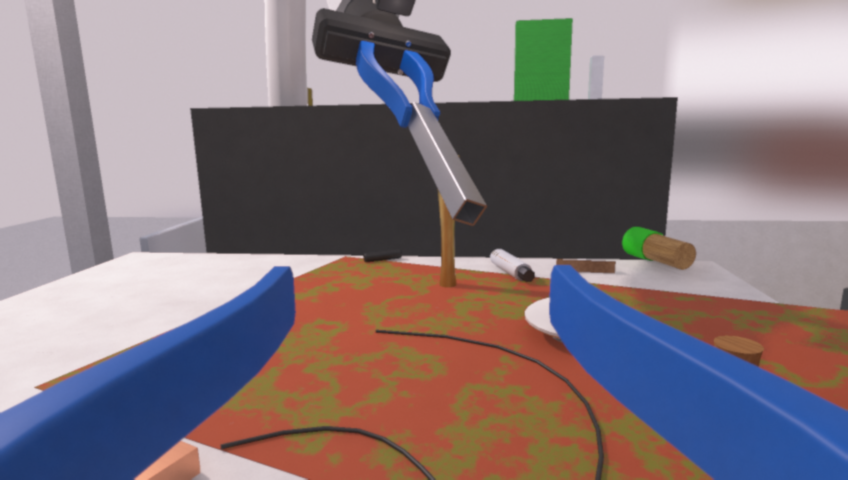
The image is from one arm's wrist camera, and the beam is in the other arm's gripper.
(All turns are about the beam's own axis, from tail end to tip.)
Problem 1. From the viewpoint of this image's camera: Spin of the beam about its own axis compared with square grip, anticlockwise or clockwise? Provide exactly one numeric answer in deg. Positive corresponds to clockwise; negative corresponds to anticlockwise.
12
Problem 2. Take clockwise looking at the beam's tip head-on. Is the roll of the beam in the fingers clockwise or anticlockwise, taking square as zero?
clockwise
